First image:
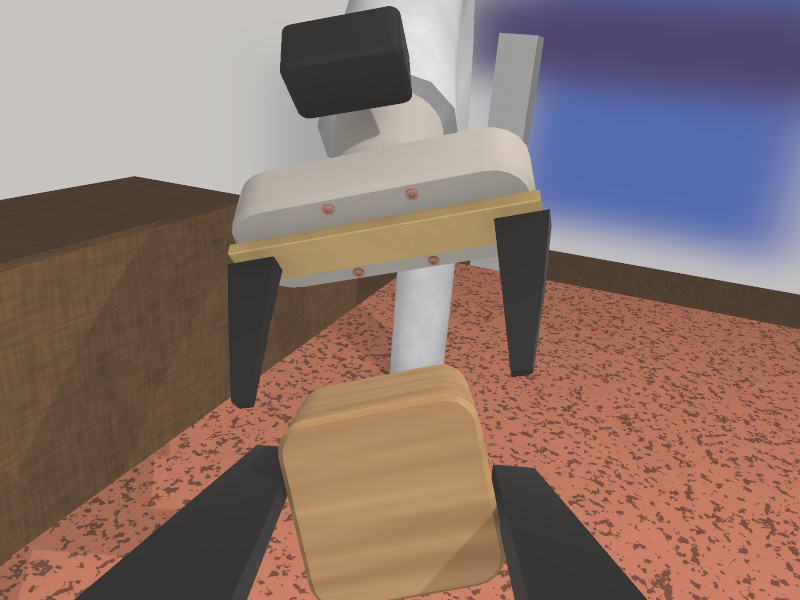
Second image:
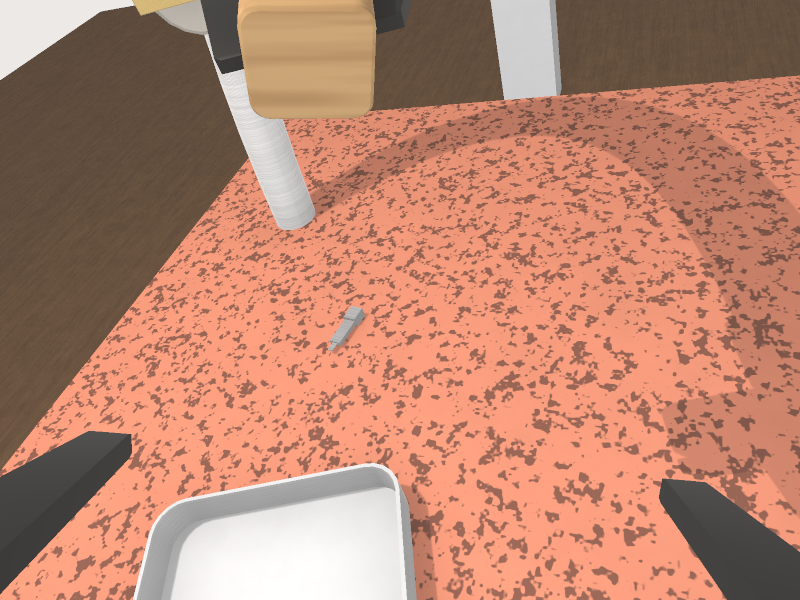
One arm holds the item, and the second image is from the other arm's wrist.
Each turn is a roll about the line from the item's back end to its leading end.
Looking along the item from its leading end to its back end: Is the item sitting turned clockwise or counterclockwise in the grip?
Clockwise

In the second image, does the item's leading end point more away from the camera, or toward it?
Toward
